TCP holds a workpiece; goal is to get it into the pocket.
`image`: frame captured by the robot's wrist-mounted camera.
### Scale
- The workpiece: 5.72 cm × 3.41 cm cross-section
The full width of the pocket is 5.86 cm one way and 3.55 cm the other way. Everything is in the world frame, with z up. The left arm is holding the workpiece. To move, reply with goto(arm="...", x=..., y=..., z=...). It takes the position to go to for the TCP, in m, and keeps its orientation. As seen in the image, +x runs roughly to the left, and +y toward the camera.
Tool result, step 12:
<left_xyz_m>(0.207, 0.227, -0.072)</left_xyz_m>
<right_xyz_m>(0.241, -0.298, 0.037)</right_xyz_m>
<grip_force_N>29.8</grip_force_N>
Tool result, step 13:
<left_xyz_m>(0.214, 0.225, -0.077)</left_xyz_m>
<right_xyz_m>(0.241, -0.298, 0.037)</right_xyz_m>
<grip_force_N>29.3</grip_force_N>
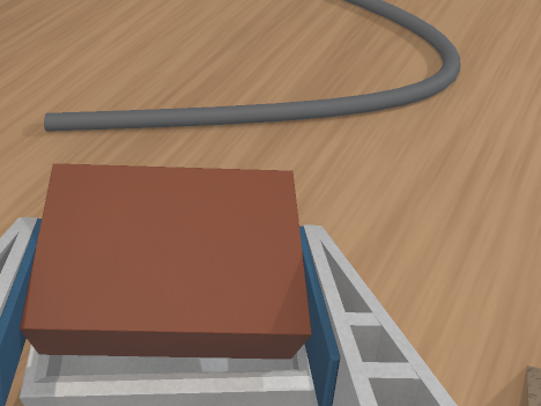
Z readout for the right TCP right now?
0.037
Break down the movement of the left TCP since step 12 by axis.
(0.007, -0.002, -0.005)
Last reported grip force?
29.3 N
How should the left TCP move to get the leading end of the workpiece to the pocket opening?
goto(arm="left", x=0.213, y=0.225, z=-0.083)
